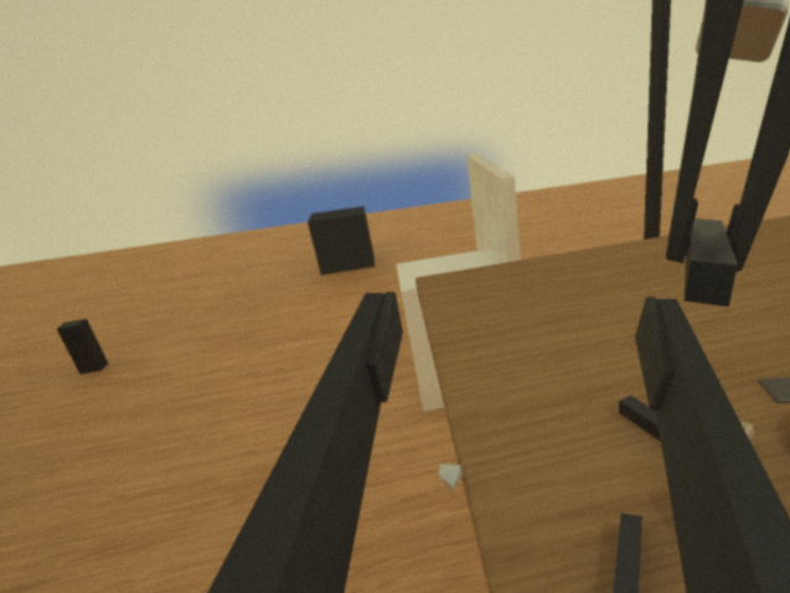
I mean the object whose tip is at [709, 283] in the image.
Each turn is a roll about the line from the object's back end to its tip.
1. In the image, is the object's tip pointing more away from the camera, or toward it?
Toward
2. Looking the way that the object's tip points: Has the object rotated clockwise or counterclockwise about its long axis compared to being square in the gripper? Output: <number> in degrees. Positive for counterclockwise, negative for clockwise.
-5
